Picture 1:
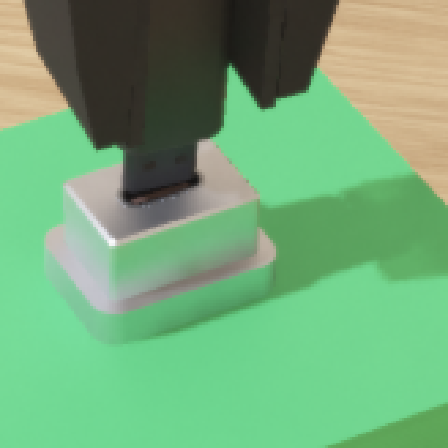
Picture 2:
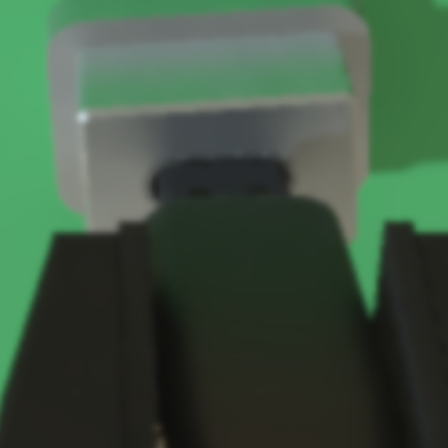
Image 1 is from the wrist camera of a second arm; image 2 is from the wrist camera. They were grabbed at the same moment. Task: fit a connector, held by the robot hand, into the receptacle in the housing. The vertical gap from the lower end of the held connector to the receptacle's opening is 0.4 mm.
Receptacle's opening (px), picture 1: [161, 187]
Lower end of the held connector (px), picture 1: [158, 180]
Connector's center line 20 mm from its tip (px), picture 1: [169, 25]
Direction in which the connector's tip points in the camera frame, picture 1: [-0.05, 0.77, 0.63]
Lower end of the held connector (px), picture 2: [220, 177]
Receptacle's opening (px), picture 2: [220, 182]
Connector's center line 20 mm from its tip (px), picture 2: [271, 392]
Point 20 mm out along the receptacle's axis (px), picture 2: [251, 396]
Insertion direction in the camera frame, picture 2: [-0.02, -0.43, 0.90]
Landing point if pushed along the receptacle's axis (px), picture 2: [220, 173]
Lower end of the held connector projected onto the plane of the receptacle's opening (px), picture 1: [158, 183]
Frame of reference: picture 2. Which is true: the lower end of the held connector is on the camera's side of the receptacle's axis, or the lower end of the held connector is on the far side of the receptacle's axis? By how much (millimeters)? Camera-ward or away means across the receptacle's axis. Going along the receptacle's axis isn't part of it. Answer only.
Camera's side, 0.7 mm
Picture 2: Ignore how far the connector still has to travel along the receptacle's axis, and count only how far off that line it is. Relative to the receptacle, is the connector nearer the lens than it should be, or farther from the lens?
Nearer
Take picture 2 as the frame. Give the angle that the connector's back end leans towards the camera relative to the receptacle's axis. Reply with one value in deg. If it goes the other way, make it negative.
-1
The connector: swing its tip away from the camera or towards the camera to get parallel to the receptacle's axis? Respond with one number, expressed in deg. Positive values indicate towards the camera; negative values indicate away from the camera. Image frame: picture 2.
-1
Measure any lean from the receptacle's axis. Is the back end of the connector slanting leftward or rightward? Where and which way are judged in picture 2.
It slants rightward.
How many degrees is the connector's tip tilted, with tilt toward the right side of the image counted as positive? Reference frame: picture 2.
-3°
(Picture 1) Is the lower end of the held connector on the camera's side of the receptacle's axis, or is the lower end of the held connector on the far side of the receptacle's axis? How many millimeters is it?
Far side, 0.6 mm
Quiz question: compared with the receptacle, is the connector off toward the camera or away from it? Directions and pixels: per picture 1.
Away from it
